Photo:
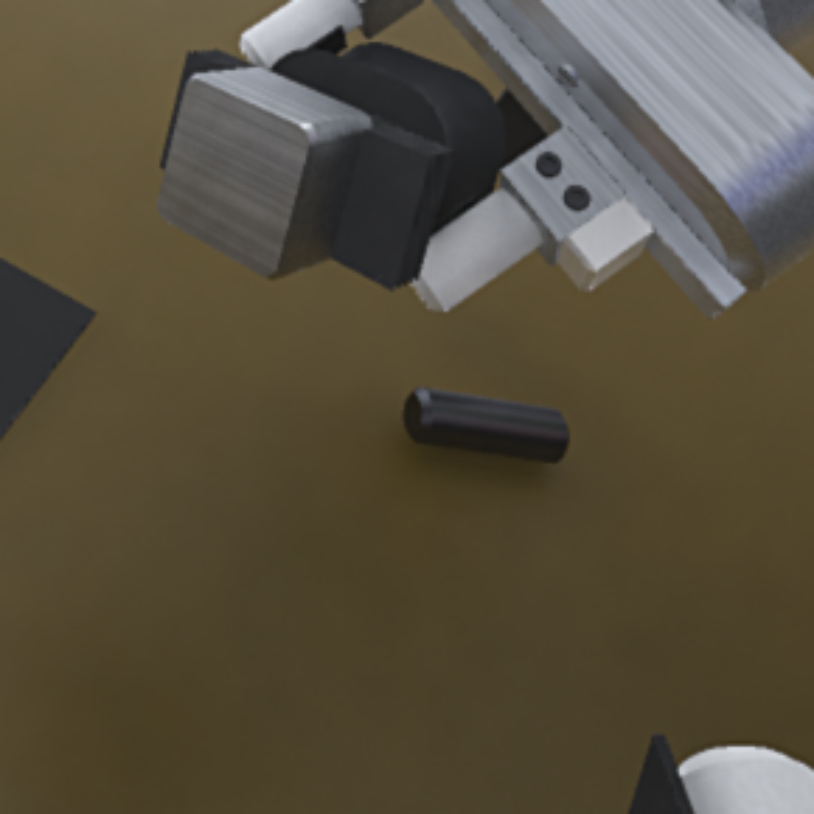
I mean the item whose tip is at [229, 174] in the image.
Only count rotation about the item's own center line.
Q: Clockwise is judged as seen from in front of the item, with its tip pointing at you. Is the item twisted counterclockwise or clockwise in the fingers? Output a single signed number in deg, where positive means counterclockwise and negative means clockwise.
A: 29
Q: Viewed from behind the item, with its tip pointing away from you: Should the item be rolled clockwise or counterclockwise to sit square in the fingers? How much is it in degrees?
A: counterclockwise, 29°
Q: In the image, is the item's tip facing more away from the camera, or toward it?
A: toward
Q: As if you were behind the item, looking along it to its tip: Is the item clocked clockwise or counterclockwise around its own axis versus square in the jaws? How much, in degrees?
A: clockwise, 29°
